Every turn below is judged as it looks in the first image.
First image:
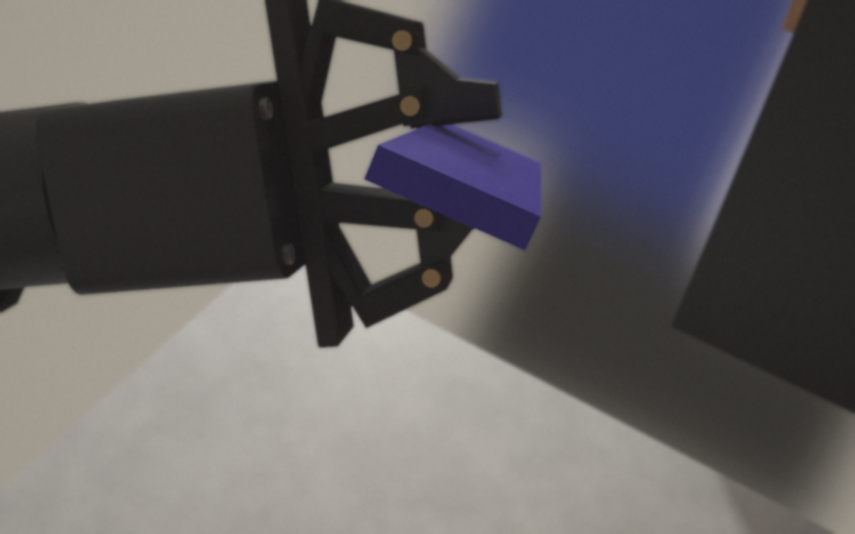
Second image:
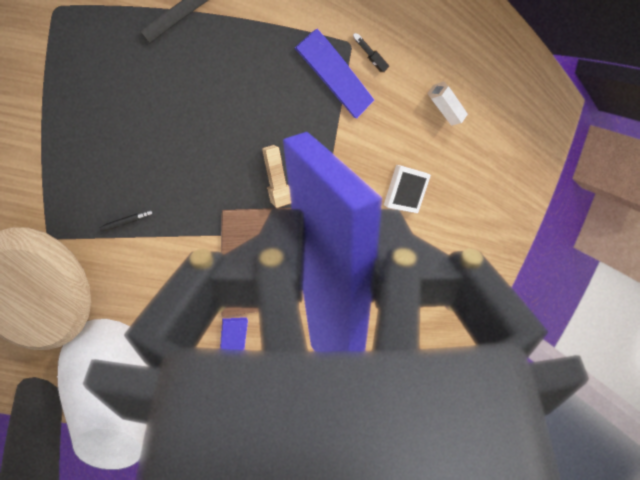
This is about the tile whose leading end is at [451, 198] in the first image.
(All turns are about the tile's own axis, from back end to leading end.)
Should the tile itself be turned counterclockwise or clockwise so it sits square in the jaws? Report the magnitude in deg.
30° counterclockwise
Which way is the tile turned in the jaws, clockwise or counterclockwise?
Clockwise
